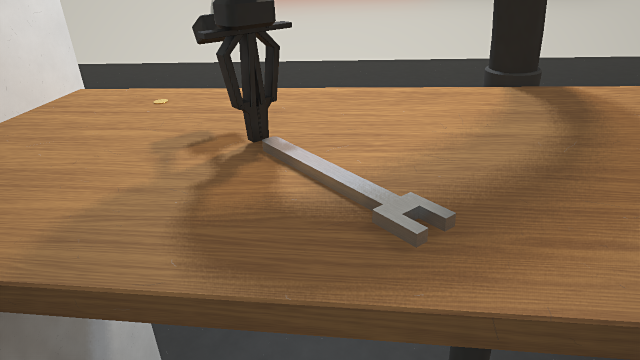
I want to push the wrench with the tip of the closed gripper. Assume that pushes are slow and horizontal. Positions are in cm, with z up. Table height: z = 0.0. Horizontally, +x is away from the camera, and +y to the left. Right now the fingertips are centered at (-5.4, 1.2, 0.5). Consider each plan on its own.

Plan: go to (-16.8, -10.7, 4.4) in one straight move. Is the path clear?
No

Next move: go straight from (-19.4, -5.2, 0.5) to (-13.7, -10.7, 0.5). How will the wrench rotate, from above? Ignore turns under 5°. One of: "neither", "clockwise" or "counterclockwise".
clockwise

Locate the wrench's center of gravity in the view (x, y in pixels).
(342, 181)

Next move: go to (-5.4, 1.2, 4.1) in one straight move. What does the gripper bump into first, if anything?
Nothing

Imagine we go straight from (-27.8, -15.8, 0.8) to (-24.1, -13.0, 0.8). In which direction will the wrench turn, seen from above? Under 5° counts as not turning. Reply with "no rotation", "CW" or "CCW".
no rotation

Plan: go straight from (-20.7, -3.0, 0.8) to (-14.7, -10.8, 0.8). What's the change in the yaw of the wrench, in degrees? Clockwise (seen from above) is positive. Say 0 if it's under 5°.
26

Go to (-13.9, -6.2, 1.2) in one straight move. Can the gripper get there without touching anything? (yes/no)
no

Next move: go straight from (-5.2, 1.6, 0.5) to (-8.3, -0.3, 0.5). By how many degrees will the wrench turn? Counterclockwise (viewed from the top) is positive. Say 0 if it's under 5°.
0

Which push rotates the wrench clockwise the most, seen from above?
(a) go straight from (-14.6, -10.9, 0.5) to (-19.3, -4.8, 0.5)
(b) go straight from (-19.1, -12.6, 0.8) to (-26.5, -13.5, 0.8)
(b)
